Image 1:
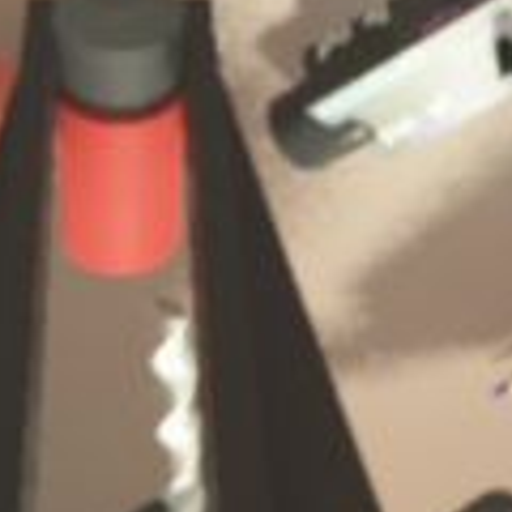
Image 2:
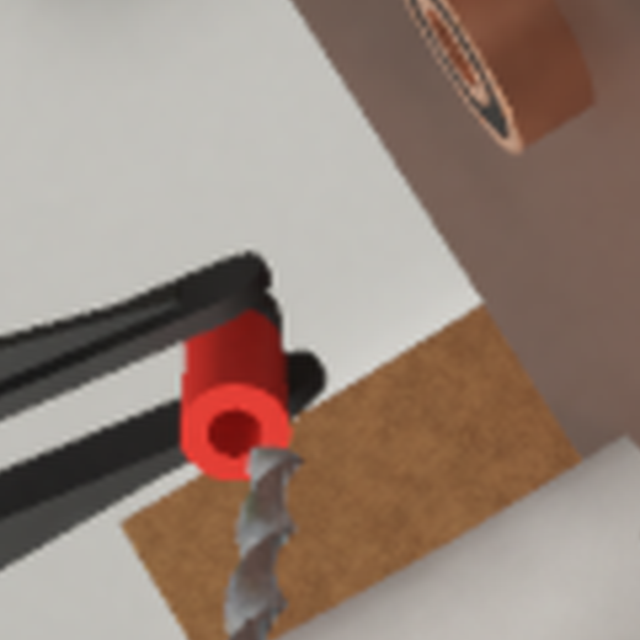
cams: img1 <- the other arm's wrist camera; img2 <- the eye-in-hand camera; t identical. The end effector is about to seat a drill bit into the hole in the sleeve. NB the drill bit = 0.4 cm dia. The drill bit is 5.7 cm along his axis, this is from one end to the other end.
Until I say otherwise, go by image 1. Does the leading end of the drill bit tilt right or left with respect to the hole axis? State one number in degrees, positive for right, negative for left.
-4

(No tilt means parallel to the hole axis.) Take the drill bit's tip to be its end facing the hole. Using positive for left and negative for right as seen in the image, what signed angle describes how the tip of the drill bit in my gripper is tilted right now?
4°

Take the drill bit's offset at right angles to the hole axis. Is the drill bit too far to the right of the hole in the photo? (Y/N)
Y

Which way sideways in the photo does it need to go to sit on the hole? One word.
left

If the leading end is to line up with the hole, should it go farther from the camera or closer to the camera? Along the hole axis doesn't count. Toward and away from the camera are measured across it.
Closer

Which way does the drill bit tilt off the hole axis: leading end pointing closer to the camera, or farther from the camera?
Farther

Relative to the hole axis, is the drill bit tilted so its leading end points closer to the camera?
No

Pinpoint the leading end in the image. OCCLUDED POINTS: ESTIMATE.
(170, 308)

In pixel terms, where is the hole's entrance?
(119, 230)

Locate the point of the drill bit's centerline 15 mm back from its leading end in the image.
(177, 418)

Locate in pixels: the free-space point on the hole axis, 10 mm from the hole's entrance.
(119, 313)

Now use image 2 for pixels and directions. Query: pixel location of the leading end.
(276, 457)

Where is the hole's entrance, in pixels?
(234, 433)

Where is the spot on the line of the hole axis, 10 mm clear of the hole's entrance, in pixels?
(235, 494)

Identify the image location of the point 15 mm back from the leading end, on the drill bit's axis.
(262, 560)

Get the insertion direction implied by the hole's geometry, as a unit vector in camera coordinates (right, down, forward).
[-0.01, -0.27, 0.96]

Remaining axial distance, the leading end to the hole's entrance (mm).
16 mm

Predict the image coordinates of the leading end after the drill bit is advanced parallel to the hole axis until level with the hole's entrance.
(271, 363)

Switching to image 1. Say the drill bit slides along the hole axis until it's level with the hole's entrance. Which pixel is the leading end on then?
(174, 181)

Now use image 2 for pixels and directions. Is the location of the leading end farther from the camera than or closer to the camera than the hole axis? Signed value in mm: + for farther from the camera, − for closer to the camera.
-6

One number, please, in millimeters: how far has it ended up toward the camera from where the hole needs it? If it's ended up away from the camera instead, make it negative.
+6 mm

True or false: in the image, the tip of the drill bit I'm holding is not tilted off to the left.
True

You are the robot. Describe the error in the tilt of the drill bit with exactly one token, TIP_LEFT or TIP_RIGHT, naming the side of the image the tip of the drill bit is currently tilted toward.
TIP_RIGHT
